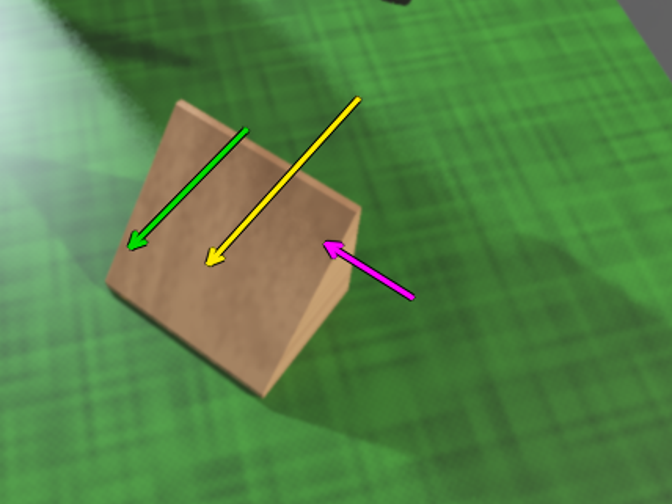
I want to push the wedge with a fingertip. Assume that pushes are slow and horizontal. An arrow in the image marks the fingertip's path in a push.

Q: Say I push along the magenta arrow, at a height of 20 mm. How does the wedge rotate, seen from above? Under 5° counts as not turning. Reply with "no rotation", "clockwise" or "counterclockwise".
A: counterclockwise

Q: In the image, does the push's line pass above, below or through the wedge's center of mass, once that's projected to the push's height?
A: Above it

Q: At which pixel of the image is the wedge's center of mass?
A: [237, 247]

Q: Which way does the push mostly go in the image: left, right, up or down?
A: left
